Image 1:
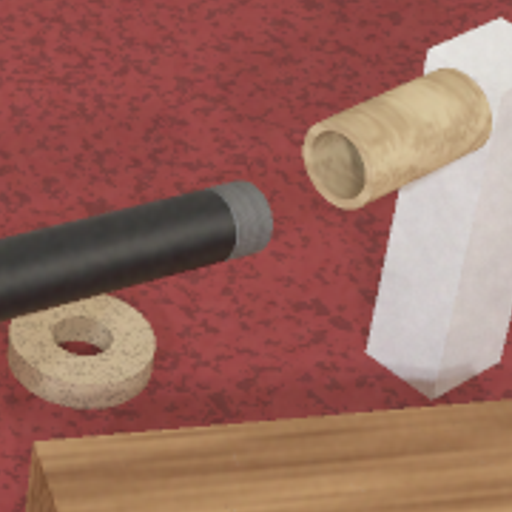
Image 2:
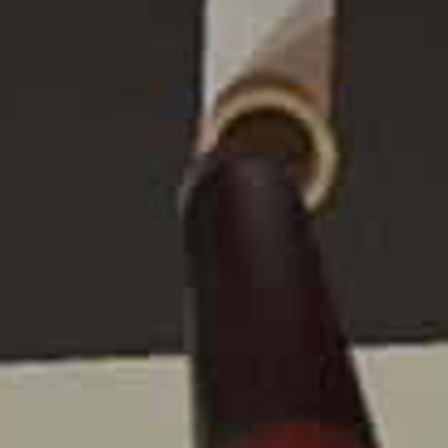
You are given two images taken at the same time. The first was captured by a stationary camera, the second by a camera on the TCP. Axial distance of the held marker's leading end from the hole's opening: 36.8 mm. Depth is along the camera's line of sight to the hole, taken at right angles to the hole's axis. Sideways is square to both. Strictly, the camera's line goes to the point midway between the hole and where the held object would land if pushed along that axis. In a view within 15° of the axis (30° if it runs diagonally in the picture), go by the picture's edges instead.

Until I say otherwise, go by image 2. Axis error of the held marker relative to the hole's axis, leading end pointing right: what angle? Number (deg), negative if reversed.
-3.3
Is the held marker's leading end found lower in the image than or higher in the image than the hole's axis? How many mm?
1 mm lower
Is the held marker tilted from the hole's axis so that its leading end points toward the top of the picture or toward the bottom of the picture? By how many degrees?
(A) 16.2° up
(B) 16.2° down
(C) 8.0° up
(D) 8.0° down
C
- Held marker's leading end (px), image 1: [249, 216]
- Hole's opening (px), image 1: [338, 165]
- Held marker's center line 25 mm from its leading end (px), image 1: [174, 235]
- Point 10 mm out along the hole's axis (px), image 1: [311, 177]
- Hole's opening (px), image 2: [265, 158]
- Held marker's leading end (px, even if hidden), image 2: [241, 195]
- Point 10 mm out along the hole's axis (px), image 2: [265, 165]
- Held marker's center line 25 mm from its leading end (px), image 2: [250, 246]
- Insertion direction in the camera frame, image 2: [-0.06, -0.29, 0.95]
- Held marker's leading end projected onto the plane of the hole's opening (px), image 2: [243, 163]
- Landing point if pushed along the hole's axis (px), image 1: [349, 168]
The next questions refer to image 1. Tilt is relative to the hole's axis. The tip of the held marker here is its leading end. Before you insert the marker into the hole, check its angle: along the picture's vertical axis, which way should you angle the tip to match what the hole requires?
Up
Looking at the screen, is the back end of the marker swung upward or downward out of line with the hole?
upward
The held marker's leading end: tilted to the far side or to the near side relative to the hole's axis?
Far side
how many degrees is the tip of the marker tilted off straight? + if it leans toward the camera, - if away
-3.5°
